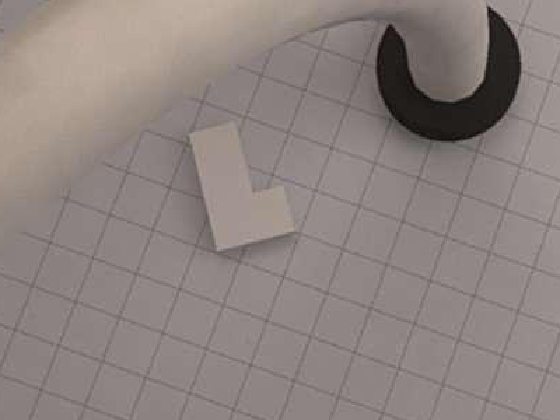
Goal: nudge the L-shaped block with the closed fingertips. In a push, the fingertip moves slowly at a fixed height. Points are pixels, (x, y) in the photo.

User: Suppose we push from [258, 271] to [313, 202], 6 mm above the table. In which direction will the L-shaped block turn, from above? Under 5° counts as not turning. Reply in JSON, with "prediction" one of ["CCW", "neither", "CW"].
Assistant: {"prediction": "CCW"}
